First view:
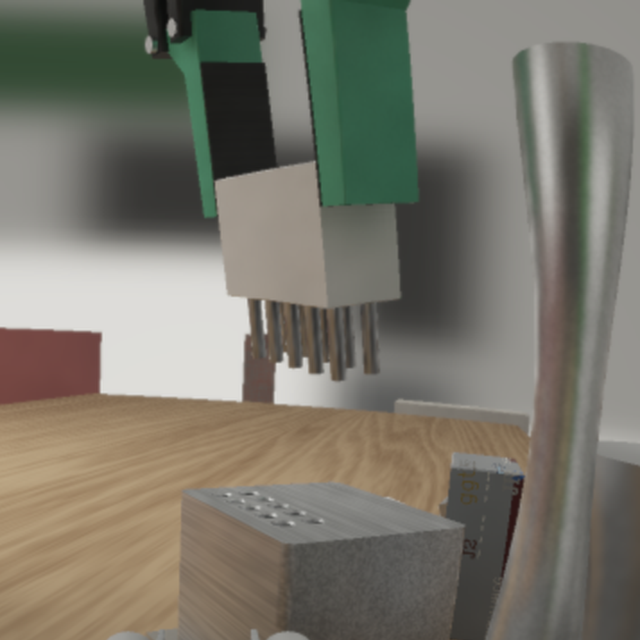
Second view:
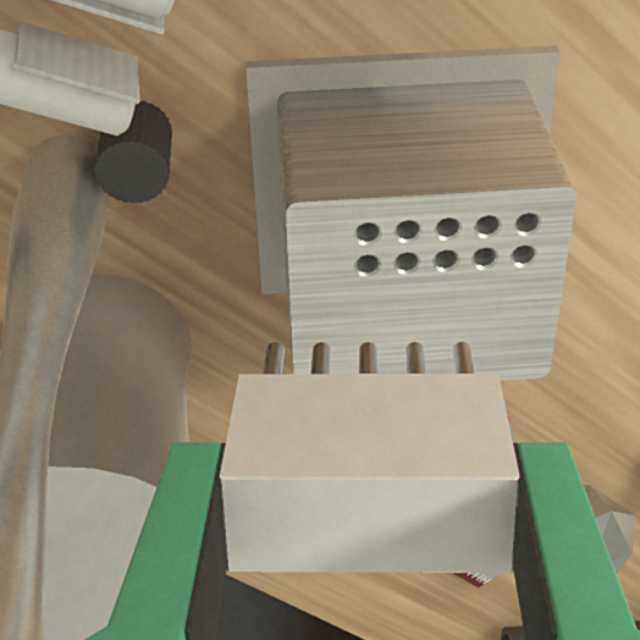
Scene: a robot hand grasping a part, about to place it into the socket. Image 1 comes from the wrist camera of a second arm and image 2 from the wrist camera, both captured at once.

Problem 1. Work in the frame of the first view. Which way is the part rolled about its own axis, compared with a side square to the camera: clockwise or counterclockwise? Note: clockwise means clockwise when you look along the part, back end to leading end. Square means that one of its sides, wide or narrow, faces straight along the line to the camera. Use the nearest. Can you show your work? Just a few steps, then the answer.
Across its leading end, its midline runs from [289, 368] to [332, 360]
Square to the camera, that would run from [286, 365] to [337, 362]
So it's rolled about 32° counterclockwise
Answer: Counterclockwise

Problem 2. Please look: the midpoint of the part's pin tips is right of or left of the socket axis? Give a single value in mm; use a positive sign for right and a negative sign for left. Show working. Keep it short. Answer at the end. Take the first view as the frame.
Leading end at [311, 364], socket at [264, 506]
Gap along the axis ≈ 35.8 mm
Pushed straight in, it lands at [301, 526]
Its miss has a component of 38.3 px right
Scale that way ≈ 4.27 px/mm
Offset = 38.3 / 4.27 = 9.0 mm
Answer: 9.0

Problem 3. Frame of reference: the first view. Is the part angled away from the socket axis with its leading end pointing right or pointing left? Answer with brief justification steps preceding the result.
Leading end at [311, 364]
30 mm back along its center line: [300, 224]
If it were straight, that would be at [317, 226]
The difference has a component of 17.5 px left
At about 4.78 px/mm, that's 17.5 / 4.78 = 3.7 mm
Its back end leans asin(3.7 / 30) = 7° that way, so its leading end points right
Answer: Right

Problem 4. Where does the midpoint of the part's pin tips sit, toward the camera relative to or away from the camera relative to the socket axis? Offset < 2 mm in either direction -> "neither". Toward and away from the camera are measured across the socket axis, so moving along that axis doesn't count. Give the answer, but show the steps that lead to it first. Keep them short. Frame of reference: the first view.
The first view: leading end at [311, 364], socket at [264, 506]
The second view: leading end at [368, 369], socket at [446, 245]
Let g be the gap along the axis, d the offset away from the first view's camera, and s the offset to the right in the first view
s ≈ 9.0 mm
In the first view it looks 31.1 mm out along the axis: 0.98 g + 0.22 d - 0.01 s = 31.1
In the second view it looks -18.7 mm across the axis (right is positive): 0.7 d - 0.72 s = -18.7
Solving: g = 35.7 mm, d = -17.5 mm
Answer: Toward

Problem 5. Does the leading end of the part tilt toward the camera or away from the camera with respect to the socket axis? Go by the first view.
Away

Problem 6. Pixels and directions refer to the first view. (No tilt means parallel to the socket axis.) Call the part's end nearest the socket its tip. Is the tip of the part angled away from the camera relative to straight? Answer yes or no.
yes
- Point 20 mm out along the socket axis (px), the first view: [268, 426]
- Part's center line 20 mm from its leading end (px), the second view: [368, 437]
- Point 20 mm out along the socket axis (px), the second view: [464, 309]
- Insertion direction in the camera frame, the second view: [-0.08, -0.62, 0.78]
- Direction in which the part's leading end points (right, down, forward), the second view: [0.03, -0.45, 0.89]
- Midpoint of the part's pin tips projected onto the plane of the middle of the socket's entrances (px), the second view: [349, 245]

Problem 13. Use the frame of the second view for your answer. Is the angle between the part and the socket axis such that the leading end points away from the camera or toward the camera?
Away
